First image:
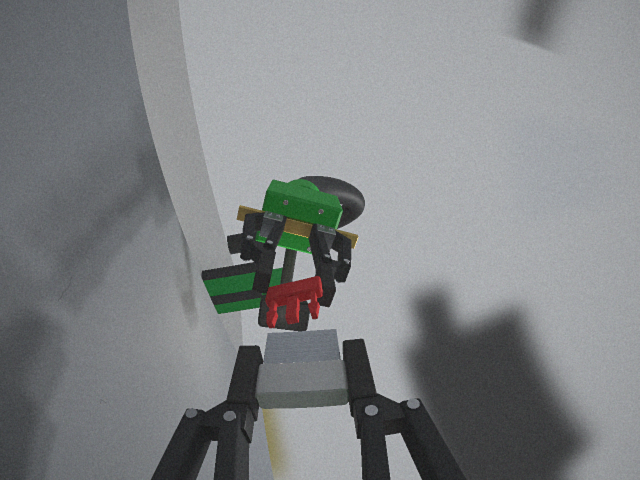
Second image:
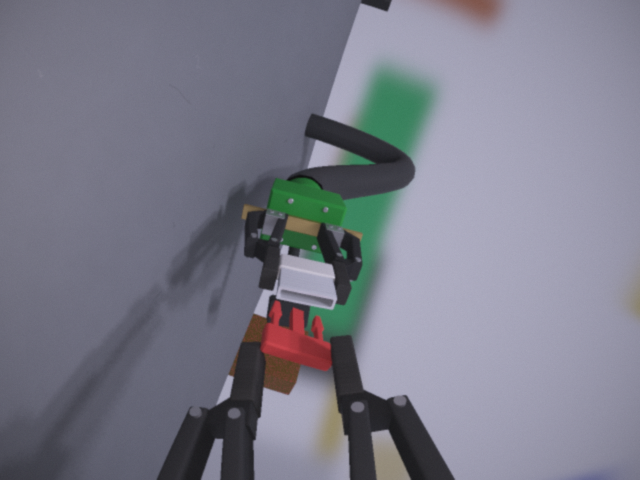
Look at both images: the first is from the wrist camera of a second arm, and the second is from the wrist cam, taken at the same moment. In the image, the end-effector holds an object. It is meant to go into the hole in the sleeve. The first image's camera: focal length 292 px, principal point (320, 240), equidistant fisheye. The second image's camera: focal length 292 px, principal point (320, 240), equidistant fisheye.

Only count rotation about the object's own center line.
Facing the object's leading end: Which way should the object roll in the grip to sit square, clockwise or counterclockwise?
clockwise
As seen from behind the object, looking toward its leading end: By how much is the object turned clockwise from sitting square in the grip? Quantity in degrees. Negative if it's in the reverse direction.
30
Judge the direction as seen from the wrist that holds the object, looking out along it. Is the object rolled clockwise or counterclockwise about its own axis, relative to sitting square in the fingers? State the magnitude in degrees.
clockwise, 30 degrees
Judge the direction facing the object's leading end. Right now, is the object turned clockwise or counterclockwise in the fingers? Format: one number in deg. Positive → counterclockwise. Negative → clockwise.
30
